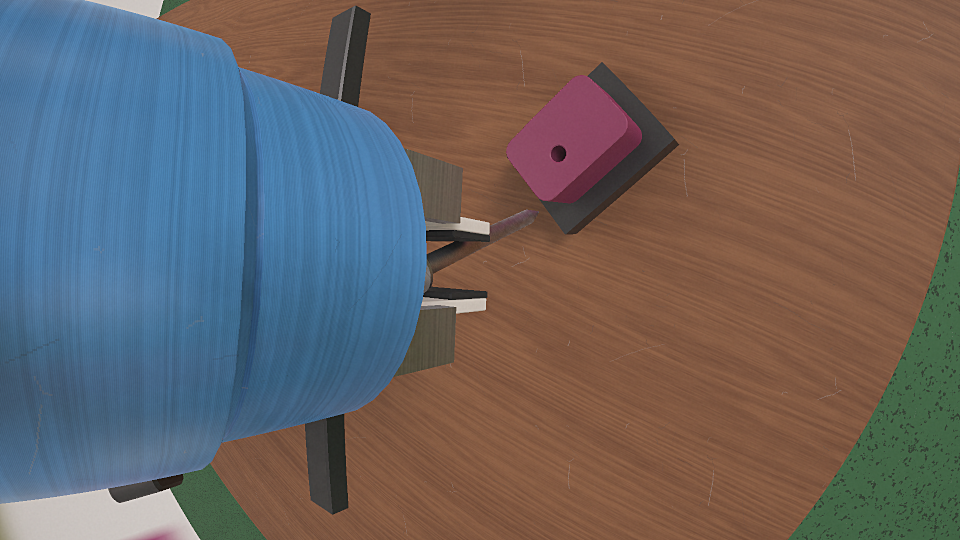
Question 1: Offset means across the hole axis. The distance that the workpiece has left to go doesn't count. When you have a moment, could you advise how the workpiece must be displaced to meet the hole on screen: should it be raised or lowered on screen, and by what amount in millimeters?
Raised, 25.7 mm
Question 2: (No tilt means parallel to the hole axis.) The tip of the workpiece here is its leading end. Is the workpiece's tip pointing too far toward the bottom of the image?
No
